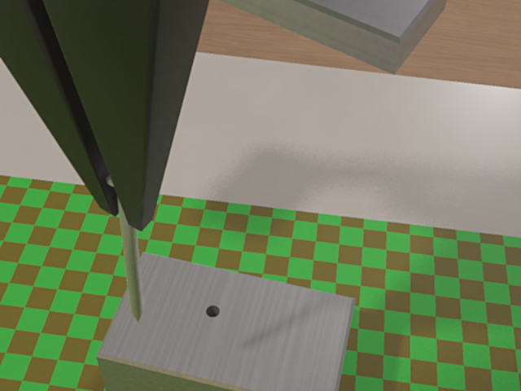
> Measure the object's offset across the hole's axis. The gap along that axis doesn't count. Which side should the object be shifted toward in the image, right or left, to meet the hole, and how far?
Right, 25.4 mm
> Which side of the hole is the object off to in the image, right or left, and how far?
Left, 25.4 mm
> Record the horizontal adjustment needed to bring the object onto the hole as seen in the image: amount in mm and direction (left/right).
25.4 mm right
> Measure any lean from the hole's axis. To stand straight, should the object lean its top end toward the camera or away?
toward
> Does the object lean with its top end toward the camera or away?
away
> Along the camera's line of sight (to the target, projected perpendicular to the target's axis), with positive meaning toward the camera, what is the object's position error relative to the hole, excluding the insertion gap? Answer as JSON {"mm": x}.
{"mm": 28.2}
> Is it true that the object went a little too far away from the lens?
No
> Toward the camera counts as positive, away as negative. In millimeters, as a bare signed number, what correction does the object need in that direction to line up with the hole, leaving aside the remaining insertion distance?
-28.2
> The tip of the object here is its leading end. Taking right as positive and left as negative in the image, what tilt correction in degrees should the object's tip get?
2°
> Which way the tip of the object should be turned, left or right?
It should be turned to the right.
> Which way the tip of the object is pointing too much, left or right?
It points too much to the left.
